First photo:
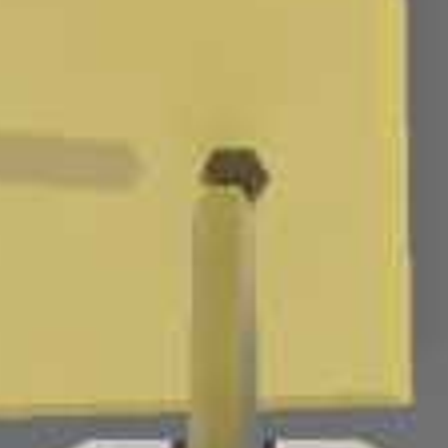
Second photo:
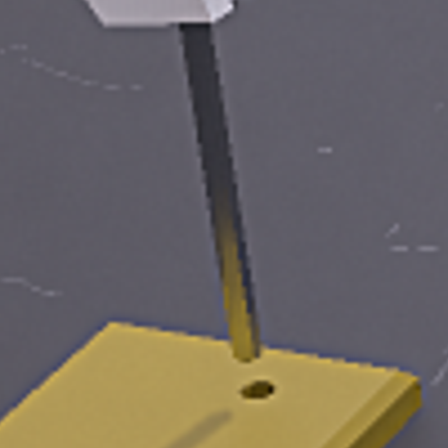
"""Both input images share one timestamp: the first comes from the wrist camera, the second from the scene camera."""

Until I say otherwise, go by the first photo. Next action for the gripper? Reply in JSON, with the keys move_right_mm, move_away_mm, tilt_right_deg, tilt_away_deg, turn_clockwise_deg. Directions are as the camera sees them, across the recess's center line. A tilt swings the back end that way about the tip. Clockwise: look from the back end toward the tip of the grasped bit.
{"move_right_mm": 0.5, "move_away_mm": 0.2, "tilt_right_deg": 0, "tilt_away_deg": 0, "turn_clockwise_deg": -2}

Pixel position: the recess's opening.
[232, 179]

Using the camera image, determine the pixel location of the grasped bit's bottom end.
[223, 208]

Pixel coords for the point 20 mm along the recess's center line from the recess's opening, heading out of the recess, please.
[233, 328]

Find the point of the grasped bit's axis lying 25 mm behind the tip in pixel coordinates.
[223, 407]

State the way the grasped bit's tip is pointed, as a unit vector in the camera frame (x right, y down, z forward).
[0.00, -0.42, 0.91]

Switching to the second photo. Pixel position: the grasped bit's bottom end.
[248, 356]

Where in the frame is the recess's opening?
[257, 389]

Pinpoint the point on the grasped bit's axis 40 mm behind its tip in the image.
[198, 44]

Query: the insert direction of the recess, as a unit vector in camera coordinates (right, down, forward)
[0.05, 0.89, 0.44]

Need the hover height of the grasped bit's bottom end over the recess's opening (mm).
4.7 mm

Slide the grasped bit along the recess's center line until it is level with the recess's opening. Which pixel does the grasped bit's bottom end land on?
[253, 391]

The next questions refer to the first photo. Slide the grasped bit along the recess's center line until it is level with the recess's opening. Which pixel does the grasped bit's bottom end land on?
[223, 176]
